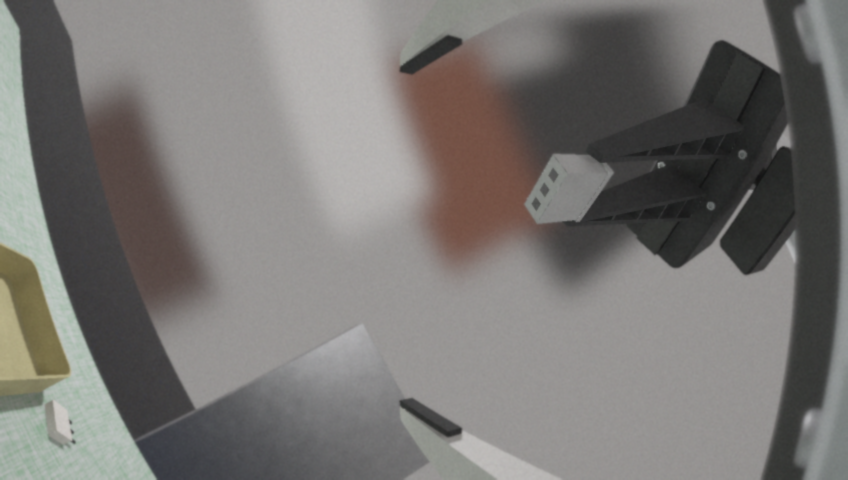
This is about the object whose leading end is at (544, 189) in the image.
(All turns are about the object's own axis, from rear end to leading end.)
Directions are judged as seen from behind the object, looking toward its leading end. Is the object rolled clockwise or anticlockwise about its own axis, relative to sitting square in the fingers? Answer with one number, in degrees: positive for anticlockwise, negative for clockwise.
+7.3

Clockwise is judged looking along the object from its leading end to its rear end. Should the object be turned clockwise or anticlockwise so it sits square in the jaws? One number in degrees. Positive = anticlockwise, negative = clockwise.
+7.3

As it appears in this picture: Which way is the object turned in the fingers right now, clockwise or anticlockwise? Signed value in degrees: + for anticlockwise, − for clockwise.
-7.3
